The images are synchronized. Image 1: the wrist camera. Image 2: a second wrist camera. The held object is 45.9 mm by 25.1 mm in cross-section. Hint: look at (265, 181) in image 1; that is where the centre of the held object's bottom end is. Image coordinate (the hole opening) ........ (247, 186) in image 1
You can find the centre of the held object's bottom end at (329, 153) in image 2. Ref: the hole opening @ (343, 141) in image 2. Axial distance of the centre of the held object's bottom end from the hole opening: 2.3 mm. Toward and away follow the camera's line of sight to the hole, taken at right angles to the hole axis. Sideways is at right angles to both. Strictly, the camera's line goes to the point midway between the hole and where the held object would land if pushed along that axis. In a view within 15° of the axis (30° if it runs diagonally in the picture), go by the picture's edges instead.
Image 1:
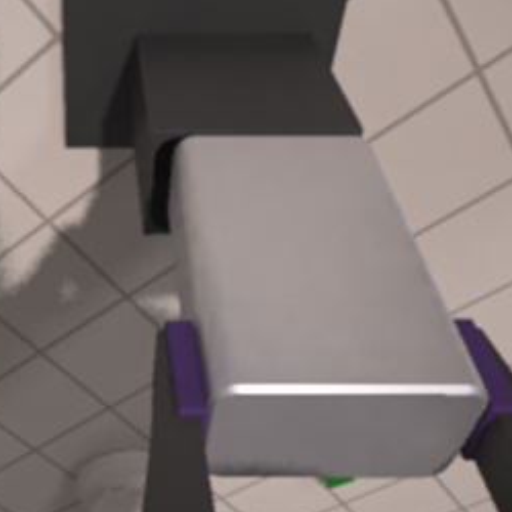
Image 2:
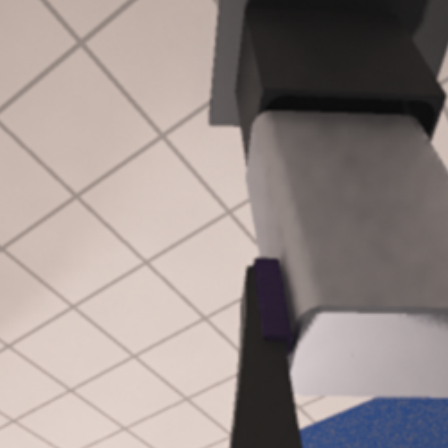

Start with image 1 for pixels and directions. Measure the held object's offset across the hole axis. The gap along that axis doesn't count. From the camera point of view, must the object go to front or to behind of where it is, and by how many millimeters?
To behind, 1 mm
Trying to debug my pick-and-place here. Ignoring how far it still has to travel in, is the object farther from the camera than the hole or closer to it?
Closer
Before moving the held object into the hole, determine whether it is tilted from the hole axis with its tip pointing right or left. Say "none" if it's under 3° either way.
none
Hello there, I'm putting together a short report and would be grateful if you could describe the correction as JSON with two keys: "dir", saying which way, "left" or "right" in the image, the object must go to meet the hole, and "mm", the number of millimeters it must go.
{"dir": "left", "mm": 4}
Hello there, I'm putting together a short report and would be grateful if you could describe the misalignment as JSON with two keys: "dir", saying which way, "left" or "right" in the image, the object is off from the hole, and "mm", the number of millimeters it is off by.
{"dir": "right", "mm": 4}
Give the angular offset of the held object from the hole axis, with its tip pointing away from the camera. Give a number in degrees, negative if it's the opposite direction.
-1
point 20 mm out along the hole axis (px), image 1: (261, 233)
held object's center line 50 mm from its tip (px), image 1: (305, 323)
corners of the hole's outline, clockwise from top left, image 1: (155, 137), (356, 136), (330, 230), (149, 231)
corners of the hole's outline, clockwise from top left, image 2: (266, 94), (440, 101), (412, 184), (254, 178)
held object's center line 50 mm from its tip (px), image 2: (372, 265)
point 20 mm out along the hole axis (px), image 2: (357, 181)
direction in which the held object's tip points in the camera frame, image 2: [-0.03, -0.68, 0.73]
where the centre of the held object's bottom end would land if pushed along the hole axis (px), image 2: (328, 149)
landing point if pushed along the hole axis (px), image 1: (264, 176)
